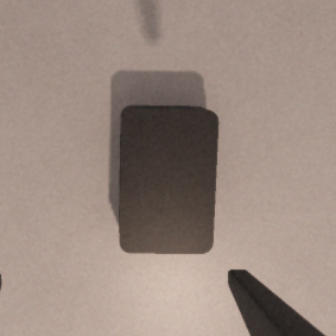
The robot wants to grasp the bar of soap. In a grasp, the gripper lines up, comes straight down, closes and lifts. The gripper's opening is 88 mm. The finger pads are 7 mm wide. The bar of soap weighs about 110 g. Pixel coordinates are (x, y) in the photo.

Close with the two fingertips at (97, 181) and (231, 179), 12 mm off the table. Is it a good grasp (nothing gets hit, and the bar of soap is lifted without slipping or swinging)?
Yes
